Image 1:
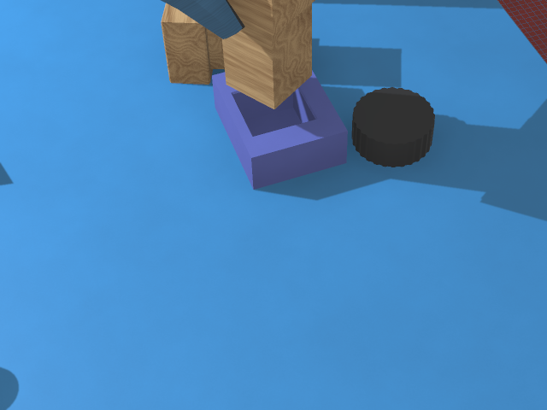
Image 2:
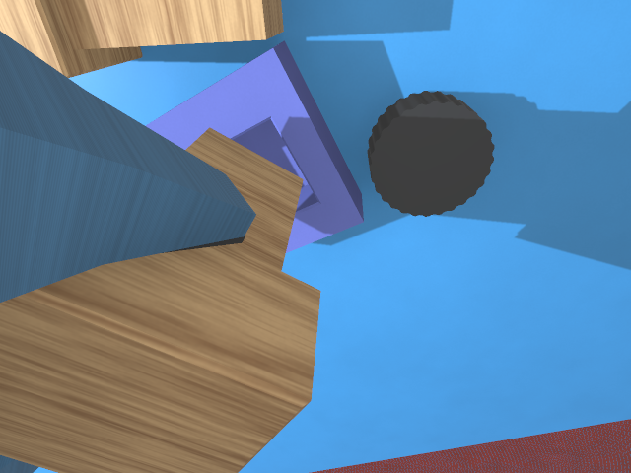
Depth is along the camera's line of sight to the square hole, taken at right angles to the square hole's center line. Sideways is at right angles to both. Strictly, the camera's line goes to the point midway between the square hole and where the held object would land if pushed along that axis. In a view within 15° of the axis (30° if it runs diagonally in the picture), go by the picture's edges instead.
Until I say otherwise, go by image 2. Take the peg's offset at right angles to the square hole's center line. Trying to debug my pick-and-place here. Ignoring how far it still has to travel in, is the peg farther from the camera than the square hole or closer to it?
Closer

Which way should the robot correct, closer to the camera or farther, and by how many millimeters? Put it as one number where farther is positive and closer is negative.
+1.6 mm

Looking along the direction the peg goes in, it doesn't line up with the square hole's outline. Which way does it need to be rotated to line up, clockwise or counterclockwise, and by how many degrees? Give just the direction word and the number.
clockwise 32

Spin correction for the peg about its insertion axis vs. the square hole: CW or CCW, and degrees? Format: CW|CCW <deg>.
CW 32

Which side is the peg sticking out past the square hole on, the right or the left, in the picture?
left

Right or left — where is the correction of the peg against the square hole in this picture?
Right

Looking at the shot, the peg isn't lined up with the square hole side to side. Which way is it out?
Left
